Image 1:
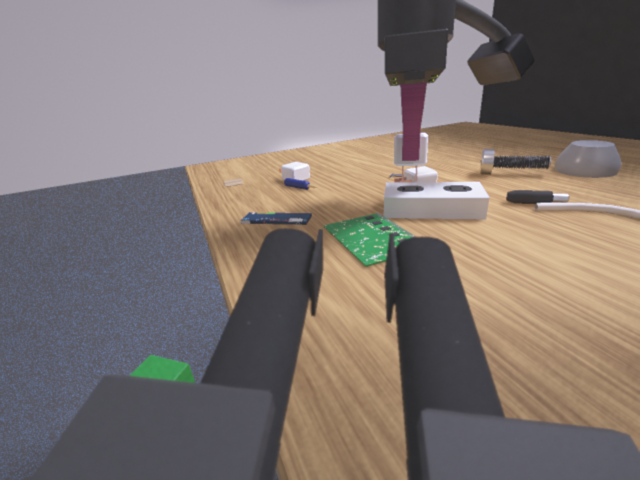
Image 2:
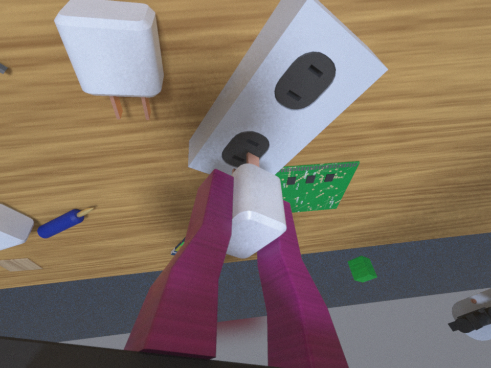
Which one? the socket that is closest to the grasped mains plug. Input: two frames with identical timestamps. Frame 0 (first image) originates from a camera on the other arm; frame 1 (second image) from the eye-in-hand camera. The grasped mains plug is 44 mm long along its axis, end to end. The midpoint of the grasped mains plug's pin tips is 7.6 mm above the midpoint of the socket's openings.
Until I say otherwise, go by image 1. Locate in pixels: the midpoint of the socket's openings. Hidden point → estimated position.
(410, 188)
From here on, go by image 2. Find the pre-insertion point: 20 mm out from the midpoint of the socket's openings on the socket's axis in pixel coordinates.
(250, 180)
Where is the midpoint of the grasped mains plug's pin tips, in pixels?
(245, 163)
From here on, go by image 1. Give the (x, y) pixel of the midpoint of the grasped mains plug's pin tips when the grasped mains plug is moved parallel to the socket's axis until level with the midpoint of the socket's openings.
(408, 188)
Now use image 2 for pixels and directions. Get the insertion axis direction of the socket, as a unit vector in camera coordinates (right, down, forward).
[-0.11, -0.77, 0.62]
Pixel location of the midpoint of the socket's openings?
(245, 151)
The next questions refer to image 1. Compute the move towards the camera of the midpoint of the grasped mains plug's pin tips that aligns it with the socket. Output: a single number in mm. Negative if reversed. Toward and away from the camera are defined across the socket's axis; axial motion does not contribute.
0.1
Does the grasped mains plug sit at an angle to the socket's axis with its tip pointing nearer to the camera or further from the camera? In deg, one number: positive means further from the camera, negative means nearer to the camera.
-7
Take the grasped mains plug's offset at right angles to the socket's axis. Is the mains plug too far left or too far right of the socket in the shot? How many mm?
Left, 1.4 mm
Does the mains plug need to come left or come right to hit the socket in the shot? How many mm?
Right, 1.4 mm
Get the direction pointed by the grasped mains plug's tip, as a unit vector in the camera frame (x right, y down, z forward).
[0.05, 0.94, 0.33]
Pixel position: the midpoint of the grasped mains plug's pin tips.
(409, 181)
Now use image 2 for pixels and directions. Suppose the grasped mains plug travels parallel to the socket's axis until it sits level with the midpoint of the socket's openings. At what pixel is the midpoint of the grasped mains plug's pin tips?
(243, 152)
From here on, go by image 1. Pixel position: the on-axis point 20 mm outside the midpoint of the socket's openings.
(411, 168)
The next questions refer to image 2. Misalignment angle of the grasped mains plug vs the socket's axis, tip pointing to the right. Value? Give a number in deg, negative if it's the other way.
6
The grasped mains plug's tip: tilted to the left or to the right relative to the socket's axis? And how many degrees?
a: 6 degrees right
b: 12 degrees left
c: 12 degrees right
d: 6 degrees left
a
